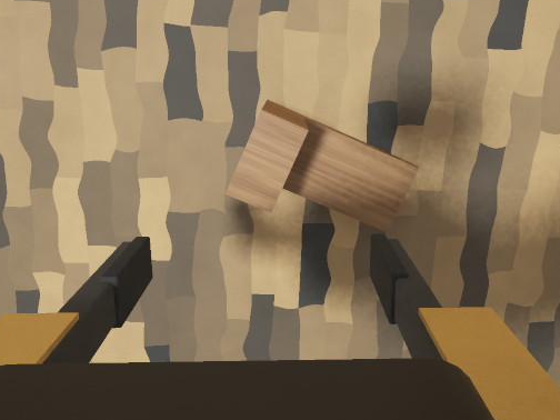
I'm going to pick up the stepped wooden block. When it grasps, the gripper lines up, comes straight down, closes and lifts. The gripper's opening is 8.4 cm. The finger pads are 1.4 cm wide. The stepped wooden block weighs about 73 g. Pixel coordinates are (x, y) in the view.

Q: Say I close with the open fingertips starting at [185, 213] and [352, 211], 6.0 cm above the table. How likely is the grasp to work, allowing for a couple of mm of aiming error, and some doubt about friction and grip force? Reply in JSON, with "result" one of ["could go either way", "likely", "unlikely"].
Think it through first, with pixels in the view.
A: Way in: clear.
The fingers overlap it by 0.9 cm from their tips.
They meet a corner or a slope.
That's too steep for friction to hold.
Answer: {"result": "unlikely"}
